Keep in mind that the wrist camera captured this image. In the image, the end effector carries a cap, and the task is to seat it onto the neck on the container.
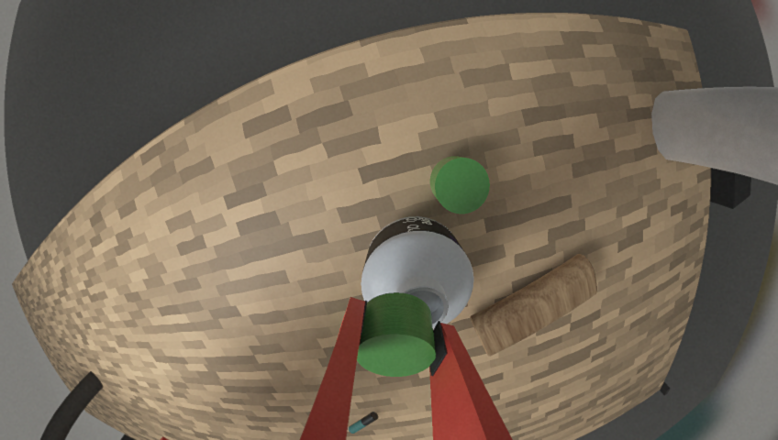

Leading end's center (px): (396, 317)
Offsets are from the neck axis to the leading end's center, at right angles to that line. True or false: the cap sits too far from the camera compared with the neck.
False
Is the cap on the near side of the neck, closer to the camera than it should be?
Yes
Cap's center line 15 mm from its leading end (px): (395, 341)
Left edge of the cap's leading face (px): (361, 318)
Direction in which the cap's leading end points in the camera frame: [0.03, -0.48, 0.88]
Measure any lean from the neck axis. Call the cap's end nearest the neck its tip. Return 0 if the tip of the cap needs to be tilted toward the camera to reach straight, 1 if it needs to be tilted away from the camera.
1
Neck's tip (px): (421, 309)
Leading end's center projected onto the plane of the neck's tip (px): (396, 305)
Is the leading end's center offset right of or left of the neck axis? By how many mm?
13.4 mm left
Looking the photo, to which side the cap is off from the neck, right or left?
Left
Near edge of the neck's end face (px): (420, 287)
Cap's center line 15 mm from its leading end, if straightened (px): (396, 335)
